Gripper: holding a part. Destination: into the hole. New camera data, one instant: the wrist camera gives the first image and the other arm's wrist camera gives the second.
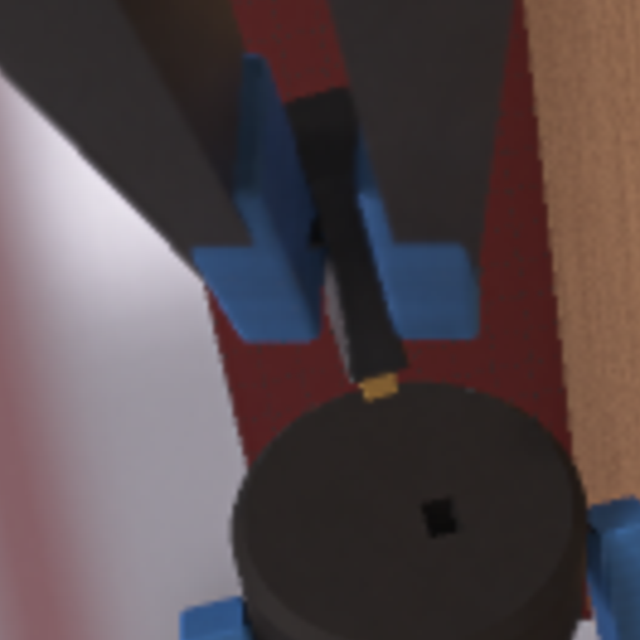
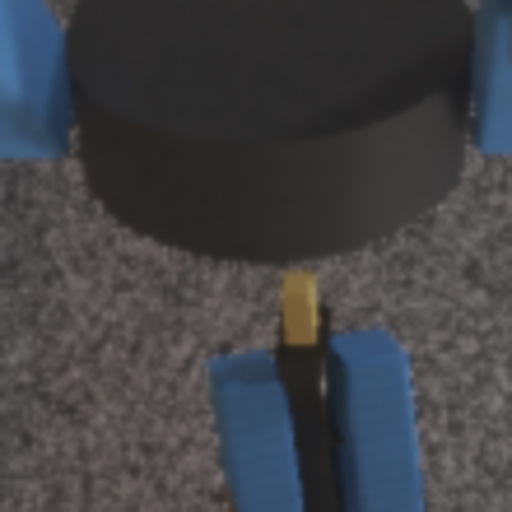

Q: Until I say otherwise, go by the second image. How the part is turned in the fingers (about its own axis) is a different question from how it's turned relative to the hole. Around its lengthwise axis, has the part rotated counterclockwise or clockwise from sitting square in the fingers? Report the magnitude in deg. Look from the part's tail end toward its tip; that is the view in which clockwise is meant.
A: Can't tell exactly from this view: probably between 10 deg counterclockwise and 46 deg counterclockwise. A closer look or another angle would help.
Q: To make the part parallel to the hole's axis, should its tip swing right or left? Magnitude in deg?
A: right, 3 deg
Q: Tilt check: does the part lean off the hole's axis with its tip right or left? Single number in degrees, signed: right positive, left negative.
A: -3
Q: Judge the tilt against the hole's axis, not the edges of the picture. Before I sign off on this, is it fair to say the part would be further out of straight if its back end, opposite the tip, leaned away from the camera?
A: No
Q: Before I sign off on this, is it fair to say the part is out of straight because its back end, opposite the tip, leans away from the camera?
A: No
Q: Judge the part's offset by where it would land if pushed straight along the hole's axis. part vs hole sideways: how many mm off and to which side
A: 5.4 mm, right
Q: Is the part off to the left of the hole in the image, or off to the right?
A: It's off to the right.
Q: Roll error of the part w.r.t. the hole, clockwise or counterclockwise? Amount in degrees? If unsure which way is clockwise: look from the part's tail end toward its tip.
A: Can't tell exactly from this view: somewhere between 11 deg clockwise and 25 deg counterclockwise. I'd look again from closer, or from another side.
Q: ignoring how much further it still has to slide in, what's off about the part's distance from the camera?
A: it's too far
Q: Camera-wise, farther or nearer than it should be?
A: Farther
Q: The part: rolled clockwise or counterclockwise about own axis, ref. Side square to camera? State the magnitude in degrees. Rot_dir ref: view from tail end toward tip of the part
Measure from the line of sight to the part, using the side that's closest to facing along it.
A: Can't tell exactly from this view: probably between 16 deg clockwise and 26 deg counterclockwise. I'd look again from closer, or from another side.
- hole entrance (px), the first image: [441, 516]
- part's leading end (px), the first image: [376, 380]
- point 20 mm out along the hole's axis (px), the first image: [432, 400]
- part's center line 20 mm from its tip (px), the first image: [351, 255]
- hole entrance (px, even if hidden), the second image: [241, 163]
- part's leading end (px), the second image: [296, 282]
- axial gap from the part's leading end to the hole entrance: 20.5 mm
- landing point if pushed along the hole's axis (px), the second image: [290, 141]
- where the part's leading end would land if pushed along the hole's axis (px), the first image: [390, 500]
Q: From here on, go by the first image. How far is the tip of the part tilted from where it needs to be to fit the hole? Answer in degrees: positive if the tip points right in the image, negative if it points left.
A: +3°
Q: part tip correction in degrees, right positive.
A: -3
